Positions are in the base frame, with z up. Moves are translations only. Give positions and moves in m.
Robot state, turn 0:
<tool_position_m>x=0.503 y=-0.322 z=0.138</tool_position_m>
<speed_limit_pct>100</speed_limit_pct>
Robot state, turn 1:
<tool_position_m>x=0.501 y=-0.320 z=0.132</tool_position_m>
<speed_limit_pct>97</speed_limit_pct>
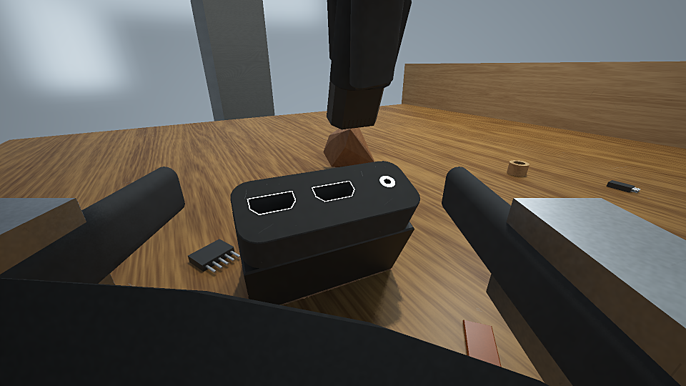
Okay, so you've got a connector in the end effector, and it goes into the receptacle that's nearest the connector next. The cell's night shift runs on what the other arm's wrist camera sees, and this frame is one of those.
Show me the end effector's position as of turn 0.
x=0.503 y=-0.322 z=0.138
